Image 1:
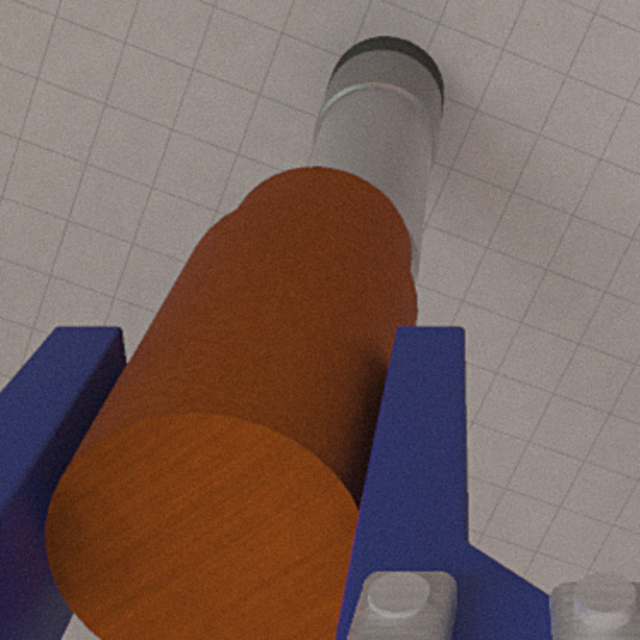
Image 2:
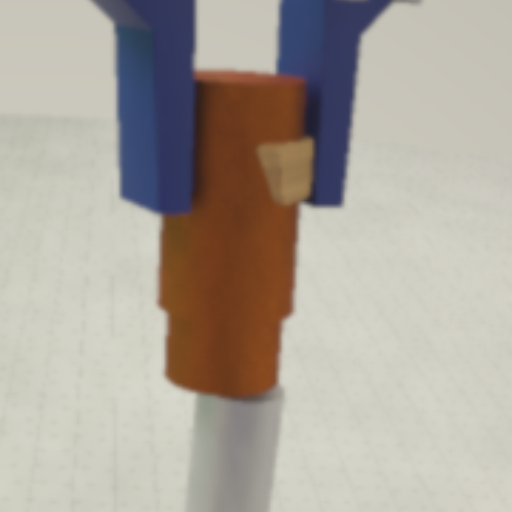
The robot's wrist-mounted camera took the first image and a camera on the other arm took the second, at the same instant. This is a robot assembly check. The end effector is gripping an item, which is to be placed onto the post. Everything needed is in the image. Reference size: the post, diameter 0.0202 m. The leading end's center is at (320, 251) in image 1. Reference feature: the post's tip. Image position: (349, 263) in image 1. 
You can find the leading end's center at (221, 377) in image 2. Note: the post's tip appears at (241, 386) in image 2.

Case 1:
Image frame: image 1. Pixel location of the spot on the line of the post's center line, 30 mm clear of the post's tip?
(325, 371)

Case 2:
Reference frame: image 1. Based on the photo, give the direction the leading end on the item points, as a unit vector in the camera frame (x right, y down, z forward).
[0.00, -0.37, 0.93]

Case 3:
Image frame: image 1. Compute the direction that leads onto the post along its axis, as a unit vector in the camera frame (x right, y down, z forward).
[-0.03, -0.39, 0.92]

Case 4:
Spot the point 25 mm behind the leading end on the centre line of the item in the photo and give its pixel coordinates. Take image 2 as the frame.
(227, 271)

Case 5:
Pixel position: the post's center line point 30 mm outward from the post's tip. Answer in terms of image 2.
(254, 259)

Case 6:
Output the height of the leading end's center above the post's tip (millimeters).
1

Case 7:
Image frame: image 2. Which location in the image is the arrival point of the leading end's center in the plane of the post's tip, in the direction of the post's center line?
(220, 383)

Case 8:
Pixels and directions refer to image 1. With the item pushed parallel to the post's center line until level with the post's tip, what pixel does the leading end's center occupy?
(321, 247)

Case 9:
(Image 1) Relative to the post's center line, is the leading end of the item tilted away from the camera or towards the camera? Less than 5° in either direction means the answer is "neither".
neither

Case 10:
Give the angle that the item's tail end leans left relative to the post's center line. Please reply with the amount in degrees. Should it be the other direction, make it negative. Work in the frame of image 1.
2

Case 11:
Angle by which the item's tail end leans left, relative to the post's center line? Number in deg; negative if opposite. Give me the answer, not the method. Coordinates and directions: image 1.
2

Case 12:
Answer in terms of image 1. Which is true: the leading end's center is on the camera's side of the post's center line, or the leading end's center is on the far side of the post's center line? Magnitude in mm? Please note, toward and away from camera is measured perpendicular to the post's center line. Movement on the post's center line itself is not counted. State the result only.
1 mm to the camera's side
